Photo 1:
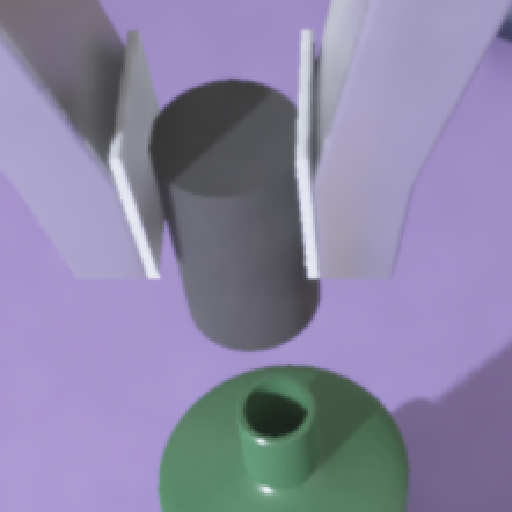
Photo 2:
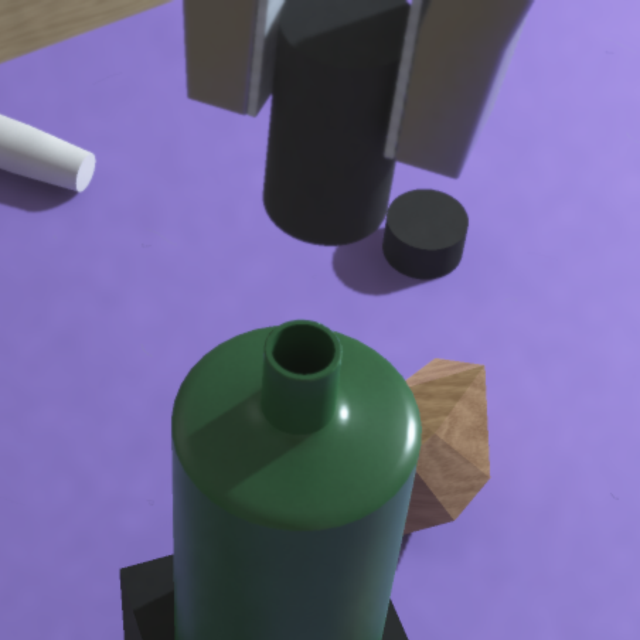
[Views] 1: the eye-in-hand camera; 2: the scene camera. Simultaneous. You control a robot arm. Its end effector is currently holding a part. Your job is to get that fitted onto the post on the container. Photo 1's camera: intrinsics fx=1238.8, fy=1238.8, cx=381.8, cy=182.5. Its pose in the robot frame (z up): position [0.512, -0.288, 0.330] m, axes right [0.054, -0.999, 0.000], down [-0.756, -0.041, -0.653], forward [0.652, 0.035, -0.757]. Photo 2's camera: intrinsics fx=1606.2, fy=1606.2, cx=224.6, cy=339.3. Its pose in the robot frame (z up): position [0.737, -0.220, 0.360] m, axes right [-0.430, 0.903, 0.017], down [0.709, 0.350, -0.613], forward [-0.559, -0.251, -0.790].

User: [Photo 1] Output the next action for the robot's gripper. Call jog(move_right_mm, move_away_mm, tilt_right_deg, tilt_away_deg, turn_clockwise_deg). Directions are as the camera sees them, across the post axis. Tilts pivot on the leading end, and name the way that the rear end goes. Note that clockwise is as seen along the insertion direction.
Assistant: jog(0.9, 1.7, 1, 2, 0)
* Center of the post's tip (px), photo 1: [276, 408]
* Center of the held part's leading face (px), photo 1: [254, 295]
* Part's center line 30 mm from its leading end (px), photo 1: [226, 136]
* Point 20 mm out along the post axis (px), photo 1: [266, 329]
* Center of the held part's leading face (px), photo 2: [324, 201]
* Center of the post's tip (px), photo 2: [303, 349]
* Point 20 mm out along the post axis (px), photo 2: [311, 259]
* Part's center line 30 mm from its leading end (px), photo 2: [349, 21]
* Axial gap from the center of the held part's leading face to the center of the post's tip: 30.0 mm
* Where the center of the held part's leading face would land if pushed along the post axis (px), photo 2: [311, 341]
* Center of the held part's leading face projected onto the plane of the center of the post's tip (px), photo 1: [271, 419]
